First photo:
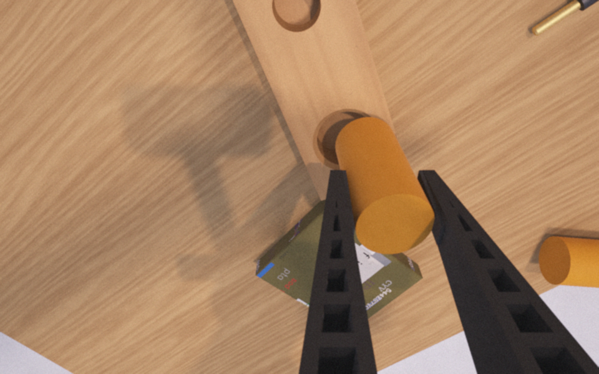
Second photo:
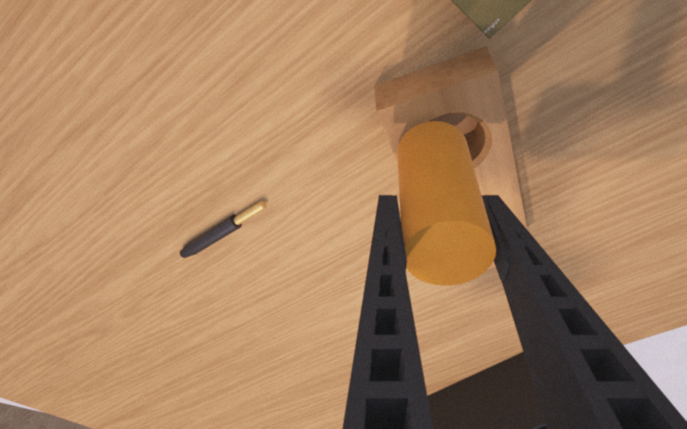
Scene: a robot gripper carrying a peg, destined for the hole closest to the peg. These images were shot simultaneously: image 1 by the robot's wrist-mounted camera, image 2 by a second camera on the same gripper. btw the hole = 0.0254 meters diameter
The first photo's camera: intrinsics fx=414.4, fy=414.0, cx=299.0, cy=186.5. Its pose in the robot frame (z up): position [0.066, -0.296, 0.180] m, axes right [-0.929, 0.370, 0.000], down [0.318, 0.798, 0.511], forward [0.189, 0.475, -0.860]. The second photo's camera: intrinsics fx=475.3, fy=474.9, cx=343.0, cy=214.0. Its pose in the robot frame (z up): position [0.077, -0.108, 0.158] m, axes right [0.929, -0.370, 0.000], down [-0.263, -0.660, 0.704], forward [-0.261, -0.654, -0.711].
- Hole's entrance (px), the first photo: x=346, y=141
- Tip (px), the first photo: x=365, y=144
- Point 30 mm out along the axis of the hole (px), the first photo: x=354, y=175
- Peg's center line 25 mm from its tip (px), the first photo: x=377, y=177
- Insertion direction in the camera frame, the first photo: [0.00, -0.51, 0.86]
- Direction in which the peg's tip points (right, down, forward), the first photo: [-0.05, -0.58, 0.81]
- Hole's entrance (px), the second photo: x=451, y=146
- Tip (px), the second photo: x=431, y=152
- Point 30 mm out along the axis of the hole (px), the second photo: x=466, y=203
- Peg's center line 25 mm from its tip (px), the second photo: x=438, y=194
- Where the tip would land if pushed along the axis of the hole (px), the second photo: x=430, y=146
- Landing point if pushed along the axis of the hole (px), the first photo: x=364, y=141
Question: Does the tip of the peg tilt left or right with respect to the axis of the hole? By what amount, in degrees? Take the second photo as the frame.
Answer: 1° right
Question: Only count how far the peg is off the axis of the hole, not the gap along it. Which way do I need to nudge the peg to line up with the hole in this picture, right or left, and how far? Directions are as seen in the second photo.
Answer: Right, 7 mm
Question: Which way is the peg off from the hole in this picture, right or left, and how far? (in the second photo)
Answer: Left, 7 mm
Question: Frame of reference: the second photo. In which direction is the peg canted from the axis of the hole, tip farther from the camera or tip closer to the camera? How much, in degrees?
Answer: 5° farther
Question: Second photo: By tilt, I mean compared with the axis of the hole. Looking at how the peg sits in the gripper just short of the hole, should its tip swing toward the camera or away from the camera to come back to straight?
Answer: Its tip should swing 5° toward the camera.
